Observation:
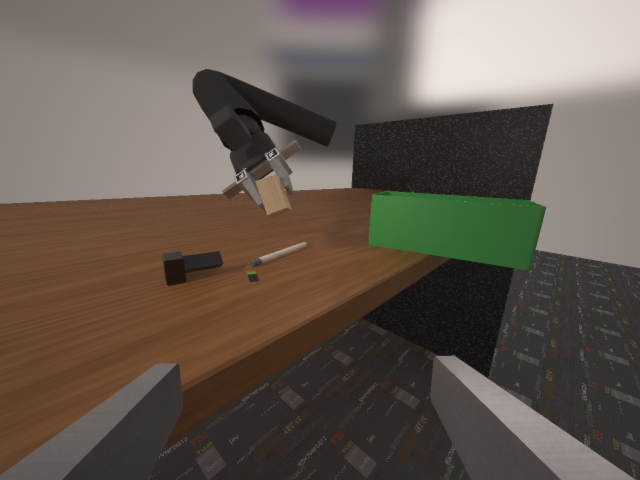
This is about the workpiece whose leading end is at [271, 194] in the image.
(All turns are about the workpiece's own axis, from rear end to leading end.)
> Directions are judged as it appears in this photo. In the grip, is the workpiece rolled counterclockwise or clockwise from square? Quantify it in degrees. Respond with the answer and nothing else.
Clockwise, 14°
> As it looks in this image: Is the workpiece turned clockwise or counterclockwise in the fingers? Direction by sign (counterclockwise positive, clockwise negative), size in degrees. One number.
-14
